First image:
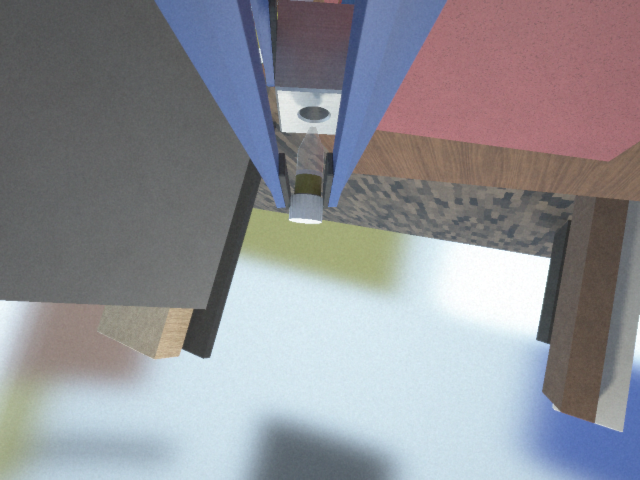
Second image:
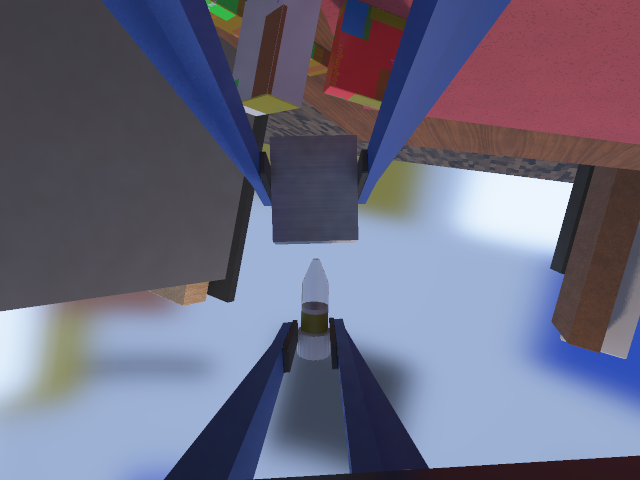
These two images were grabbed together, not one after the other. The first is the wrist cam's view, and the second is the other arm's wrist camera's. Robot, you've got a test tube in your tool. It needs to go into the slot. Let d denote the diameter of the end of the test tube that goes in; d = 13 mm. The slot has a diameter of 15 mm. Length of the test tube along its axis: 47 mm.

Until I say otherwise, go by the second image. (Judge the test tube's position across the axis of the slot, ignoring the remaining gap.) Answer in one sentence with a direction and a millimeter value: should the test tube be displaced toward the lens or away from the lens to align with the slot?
It should be displaced 3.5 mm away from the lens.
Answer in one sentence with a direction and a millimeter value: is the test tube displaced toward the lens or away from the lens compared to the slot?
It is displaced 3.5 mm toward the lens.
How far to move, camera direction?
3.5 mm away from the camera.
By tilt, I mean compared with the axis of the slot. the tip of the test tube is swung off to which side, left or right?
right
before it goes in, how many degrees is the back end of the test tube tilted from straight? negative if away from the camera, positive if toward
-4°
